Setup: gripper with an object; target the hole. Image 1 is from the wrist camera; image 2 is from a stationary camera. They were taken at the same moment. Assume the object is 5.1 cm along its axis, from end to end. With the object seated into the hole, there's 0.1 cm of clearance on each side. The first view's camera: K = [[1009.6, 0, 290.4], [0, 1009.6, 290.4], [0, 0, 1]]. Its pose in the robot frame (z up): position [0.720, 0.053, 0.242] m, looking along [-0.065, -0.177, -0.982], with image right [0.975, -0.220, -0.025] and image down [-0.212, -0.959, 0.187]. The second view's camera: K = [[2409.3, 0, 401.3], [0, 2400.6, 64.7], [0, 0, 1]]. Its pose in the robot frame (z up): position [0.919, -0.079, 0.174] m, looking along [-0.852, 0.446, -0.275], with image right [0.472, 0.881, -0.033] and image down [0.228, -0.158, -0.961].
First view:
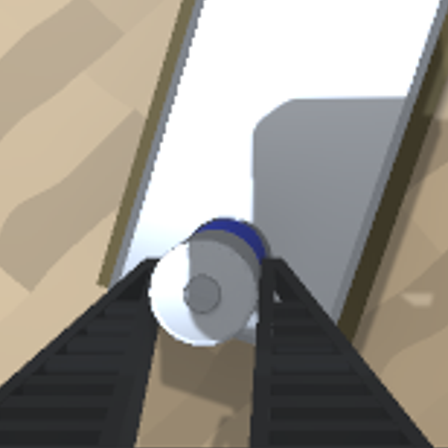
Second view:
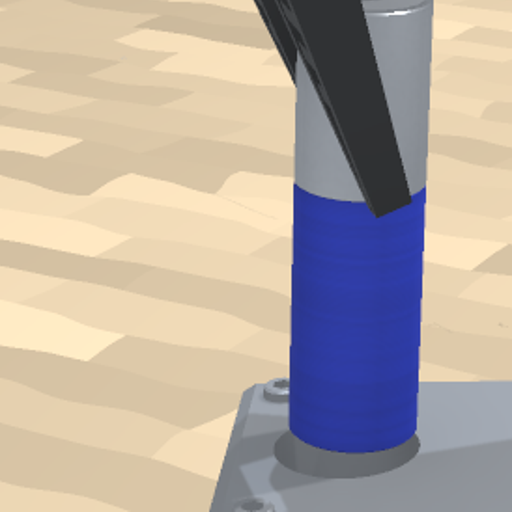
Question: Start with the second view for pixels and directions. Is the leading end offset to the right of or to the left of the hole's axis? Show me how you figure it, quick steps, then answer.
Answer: Leading end at [352, 427], hole at [346, 446]
Gap along the axis ≈ 2.2 mm
Pushed straight in, it lands at [353, 445]
Its miss has a component of 6.5 px to the right
Scale that way ≈ 8.98 px/mm
Offset = 6.5 / 8.98 = 0.7 mm
So: Right

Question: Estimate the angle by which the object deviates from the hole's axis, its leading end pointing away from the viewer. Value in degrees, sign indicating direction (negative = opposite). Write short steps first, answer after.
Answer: Leading end at [352, 427]
30 mm back along its center line: [360, 173]
If it were straight, that would be at [341, 172]
The difference has a component of 0.9 px toward the viewer
At about 2.94 px/mm, that's 0.9 / 2.94 = 0.3 mm
Its tail end leans asin(0.3 / 30) = 1° that way, so its leading end points away from the viewer
So: +1

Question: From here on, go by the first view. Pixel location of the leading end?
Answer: [226, 258]

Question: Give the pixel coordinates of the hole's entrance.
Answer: [227, 260]

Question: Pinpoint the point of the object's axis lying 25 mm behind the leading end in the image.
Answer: [216, 273]

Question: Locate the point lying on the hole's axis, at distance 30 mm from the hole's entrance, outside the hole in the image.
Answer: [211, 291]

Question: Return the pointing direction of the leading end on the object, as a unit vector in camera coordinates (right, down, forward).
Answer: [0.00, -0.12, 0.99]

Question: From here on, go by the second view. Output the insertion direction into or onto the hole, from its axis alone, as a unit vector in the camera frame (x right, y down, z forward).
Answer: [0.03, 0.96, 0.28]

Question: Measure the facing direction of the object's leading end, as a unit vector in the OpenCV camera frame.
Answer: [-0.03, 0.96, 0.28]

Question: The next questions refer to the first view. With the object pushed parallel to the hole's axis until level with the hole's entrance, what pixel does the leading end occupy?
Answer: [227, 256]

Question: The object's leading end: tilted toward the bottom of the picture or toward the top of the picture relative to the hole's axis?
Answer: Down

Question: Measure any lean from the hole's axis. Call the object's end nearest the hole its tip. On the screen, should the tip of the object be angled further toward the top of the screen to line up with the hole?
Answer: Yes
